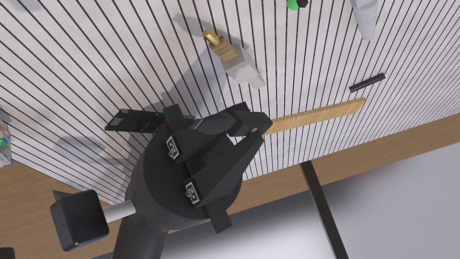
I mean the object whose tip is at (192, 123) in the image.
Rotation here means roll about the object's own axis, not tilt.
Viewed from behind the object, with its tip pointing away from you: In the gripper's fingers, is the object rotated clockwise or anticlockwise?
clockwise

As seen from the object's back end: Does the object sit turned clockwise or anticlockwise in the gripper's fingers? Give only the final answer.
clockwise

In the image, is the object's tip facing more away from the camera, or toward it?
toward
